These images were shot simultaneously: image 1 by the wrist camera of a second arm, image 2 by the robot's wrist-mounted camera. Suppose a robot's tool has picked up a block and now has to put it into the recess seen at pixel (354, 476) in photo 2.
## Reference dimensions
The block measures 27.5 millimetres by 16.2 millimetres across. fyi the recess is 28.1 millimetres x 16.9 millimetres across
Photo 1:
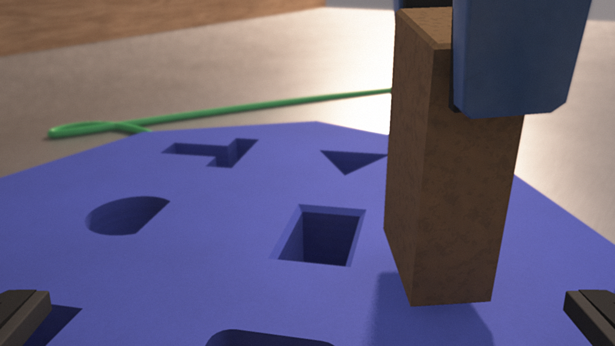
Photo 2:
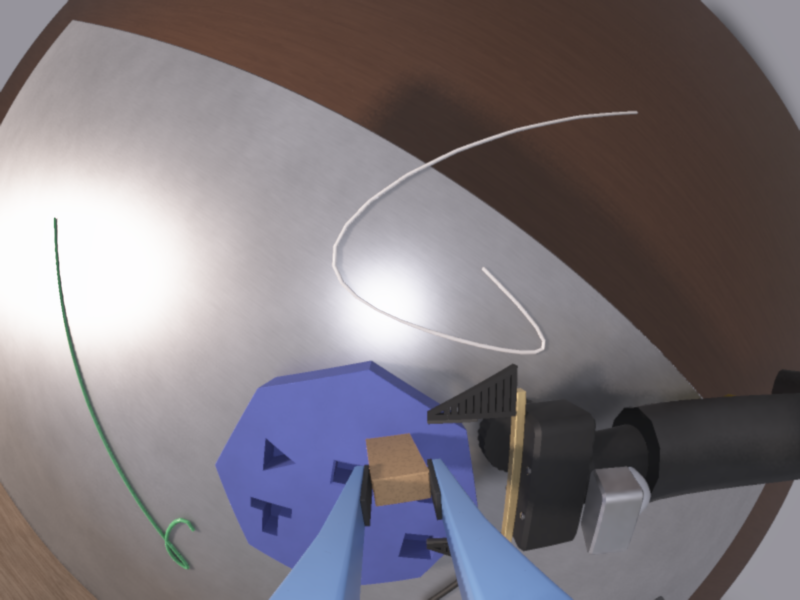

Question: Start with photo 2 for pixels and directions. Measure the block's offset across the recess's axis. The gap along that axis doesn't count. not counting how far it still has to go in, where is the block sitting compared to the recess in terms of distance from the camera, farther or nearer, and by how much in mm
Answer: nearer, 26.3 mm
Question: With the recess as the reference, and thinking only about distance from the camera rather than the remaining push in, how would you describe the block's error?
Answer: Closer to the camera than the target
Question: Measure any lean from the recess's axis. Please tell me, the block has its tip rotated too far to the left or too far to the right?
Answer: Too far to the left.
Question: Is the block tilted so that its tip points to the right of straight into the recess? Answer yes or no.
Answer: no
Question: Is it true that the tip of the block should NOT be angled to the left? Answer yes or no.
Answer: yes
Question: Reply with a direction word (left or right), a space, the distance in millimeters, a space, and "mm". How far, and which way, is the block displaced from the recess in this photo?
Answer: right 20.0 mm
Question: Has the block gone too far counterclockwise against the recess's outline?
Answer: Yes
